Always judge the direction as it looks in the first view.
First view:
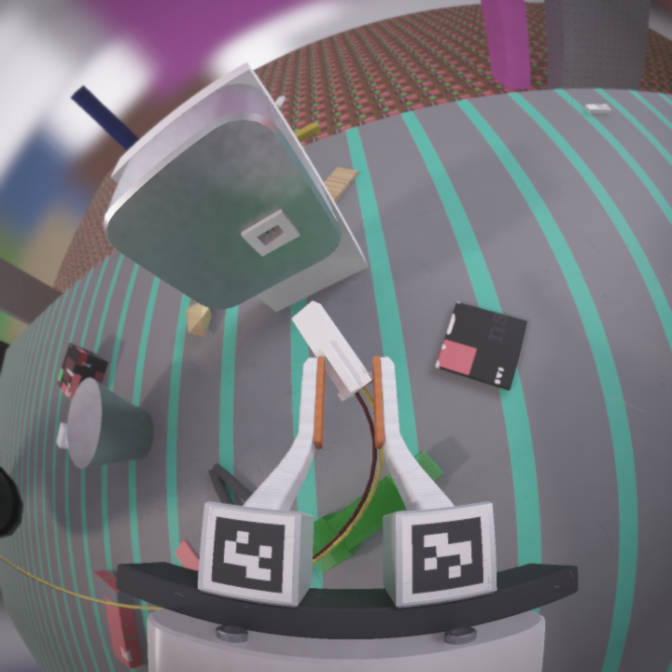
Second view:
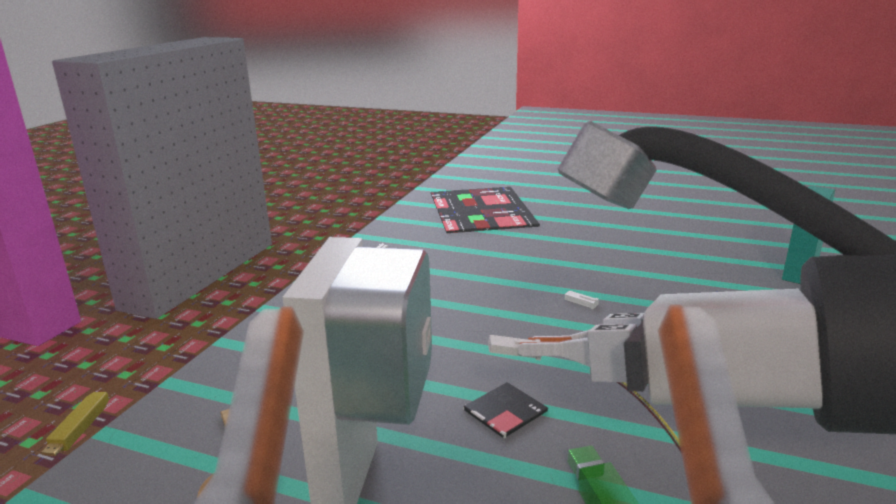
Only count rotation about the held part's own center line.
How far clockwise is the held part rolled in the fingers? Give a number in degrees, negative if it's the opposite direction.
-22
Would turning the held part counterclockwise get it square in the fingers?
no
